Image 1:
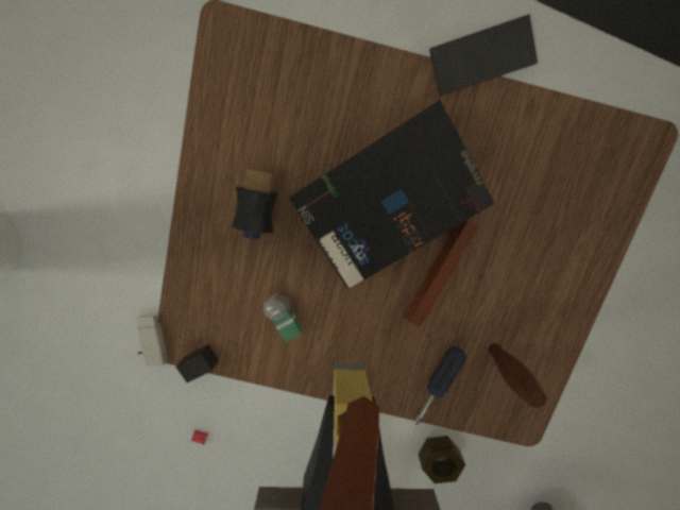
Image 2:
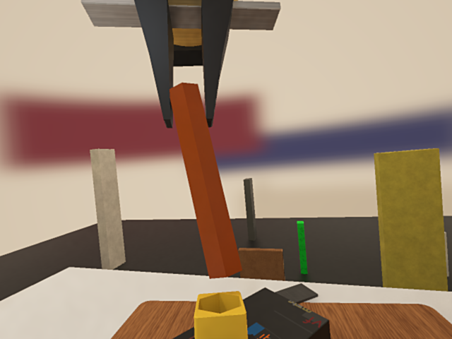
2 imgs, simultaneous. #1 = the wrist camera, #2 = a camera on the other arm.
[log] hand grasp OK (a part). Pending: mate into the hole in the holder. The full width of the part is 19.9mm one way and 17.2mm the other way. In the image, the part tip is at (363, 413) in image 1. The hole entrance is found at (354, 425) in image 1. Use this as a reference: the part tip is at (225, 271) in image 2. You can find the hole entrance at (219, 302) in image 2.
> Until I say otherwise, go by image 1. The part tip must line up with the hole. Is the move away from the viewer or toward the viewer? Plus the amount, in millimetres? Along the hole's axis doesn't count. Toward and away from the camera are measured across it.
11.6 mm away

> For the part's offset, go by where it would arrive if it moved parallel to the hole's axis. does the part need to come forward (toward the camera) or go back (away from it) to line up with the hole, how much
back, 11.6 mm

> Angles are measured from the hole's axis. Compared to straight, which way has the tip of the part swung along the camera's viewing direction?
Away from the camera

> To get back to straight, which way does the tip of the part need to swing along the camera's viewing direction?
Toward the camera

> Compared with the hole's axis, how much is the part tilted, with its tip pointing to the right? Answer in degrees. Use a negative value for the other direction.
10

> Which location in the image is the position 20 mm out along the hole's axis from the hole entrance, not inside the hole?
(356, 447)

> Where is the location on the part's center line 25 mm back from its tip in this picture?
(359, 439)

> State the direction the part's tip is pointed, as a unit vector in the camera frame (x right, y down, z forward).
[0.16, -0.05, 0.99]

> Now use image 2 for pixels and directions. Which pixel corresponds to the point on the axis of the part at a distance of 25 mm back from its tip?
(214, 224)

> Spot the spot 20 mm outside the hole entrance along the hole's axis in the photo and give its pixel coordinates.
(217, 257)

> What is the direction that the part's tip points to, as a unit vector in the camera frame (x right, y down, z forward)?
[0.23, 0.96, -0.14]

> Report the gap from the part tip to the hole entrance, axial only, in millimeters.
9.8

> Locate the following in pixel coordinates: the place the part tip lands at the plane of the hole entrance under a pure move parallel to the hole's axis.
(226, 291)

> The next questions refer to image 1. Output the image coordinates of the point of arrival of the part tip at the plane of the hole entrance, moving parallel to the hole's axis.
(361, 404)

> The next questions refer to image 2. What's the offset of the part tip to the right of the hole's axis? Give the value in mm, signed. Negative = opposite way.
3.8

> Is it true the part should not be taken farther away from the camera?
Yes

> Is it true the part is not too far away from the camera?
No
